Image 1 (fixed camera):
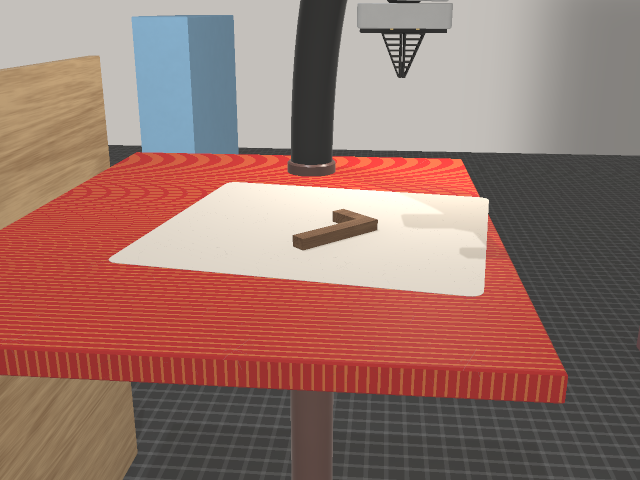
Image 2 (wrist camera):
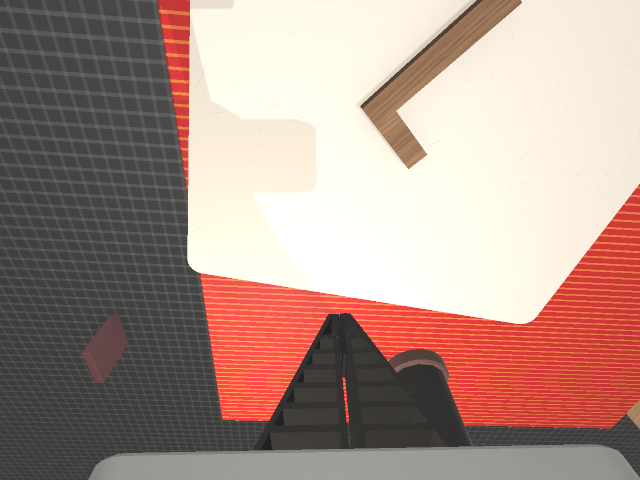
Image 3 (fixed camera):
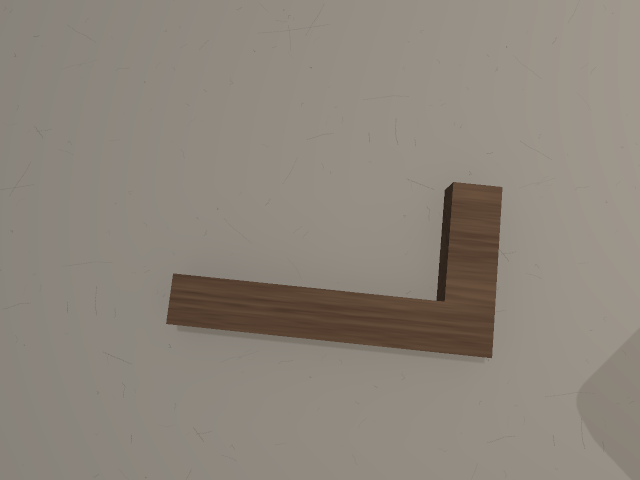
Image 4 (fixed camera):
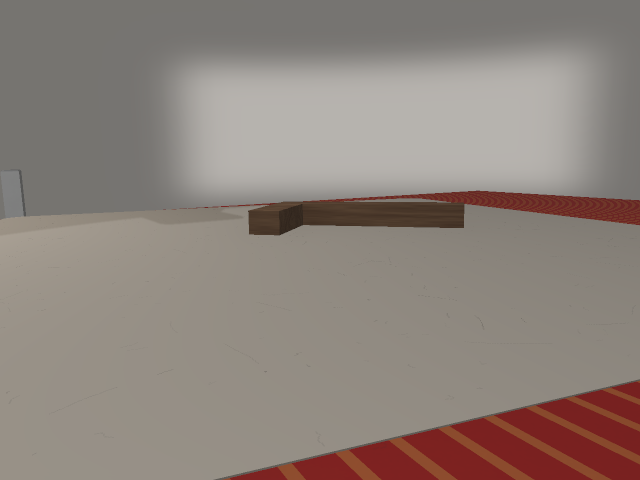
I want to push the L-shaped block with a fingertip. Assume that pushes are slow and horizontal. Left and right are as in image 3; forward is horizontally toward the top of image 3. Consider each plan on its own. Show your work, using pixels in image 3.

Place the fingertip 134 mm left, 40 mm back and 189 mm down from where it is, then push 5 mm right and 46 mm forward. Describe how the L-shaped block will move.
Center of mass: (369, 295)
Path: (321, 407) to (332, 293)
Looking along the push, its line passes 15 mm left of the center of mass.
Pushing on the left turns it clockwise.
Answer: It slides, and turns clockwise by about 20° (seen from above).

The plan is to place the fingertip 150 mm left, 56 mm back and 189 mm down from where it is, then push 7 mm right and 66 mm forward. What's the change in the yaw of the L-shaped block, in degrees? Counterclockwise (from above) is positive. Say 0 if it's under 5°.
Center of mass: (369, 295)
Path: (283, 450) to (300, 284)
Looking along the push, its line passes 29 mm left of the center of mass.
Pushing on the left turns it clockwise.
Answer: -23

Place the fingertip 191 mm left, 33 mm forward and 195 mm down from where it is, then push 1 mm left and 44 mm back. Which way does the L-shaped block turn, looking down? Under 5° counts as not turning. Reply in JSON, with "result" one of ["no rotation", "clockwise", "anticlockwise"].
Center of mass: (369, 295)
Path: (190, 230) to (184, 333)
Looking along the push, its line passes 77 mm right of the center of mass.
Pushing on the right turns it counterclockwise.
Answer: {"result": "anticlockwise"}

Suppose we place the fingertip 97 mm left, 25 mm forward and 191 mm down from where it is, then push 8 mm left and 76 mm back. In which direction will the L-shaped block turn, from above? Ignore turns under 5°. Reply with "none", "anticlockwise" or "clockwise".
Center of mass: (369, 295)
Path: (410, 248) to (395, 434)
Looking along the push, its line passes 16 mm left of the center of mass.
Pushing on the left turns it clockwise.
Answer: clockwise
